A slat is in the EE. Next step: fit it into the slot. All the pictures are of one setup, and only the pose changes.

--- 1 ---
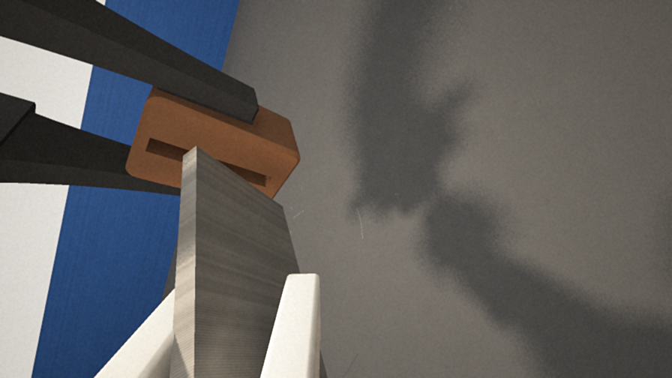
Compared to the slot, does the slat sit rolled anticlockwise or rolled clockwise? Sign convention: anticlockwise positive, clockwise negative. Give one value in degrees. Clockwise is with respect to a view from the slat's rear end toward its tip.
-24
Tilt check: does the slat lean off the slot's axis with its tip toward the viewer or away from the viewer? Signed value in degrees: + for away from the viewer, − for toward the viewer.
-1
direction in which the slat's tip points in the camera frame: [-0.32, -0.70, 0.64]

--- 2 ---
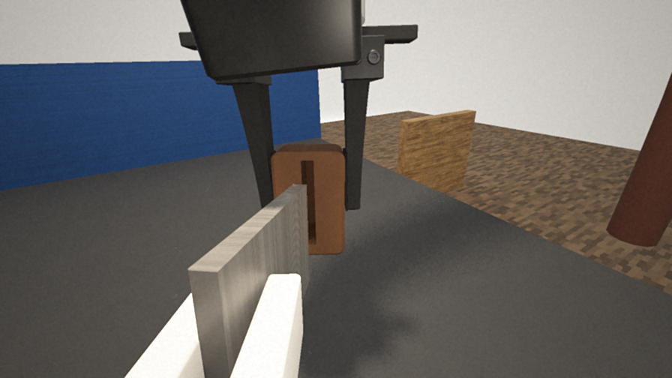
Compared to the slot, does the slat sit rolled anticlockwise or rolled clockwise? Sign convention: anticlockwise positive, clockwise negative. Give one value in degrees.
0
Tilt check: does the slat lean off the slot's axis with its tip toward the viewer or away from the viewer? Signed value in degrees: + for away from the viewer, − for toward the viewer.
2
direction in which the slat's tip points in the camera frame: [0.12, -0.23, 0.97]

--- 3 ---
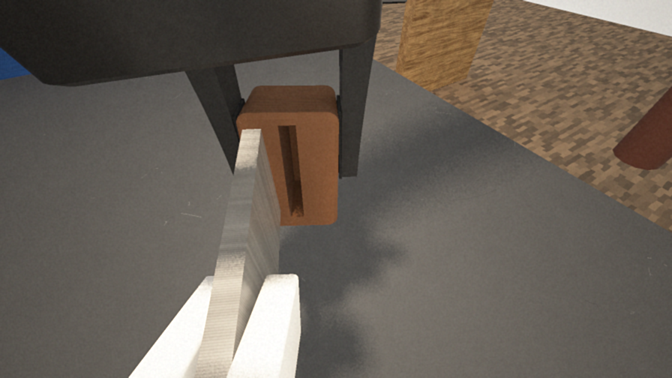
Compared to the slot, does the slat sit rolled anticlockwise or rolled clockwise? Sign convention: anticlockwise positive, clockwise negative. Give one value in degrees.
0
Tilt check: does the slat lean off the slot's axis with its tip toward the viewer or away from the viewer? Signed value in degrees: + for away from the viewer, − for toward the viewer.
-10
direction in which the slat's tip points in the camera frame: [-0.10, -0.77, 0.63]

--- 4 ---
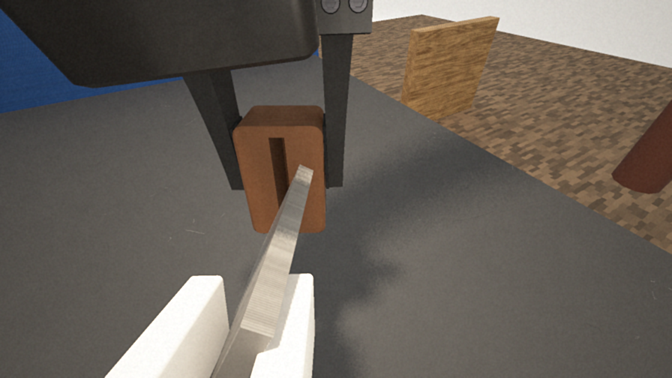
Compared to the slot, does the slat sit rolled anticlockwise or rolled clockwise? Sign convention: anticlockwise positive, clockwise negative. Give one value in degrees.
-26
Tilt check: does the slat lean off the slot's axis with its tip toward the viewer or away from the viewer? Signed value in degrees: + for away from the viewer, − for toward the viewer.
5
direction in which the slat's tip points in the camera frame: [0.02, -0.46, 0.89]

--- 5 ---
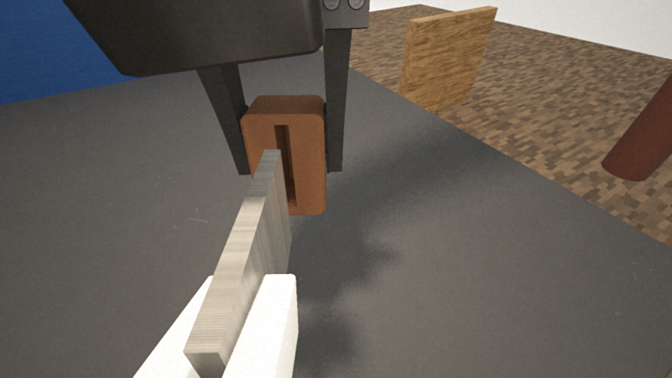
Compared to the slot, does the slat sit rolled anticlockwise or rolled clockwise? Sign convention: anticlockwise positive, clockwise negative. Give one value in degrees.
0
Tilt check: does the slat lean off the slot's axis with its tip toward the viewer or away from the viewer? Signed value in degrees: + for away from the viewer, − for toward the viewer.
0
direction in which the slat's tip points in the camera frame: [-0.03, -0.58, 0.81]
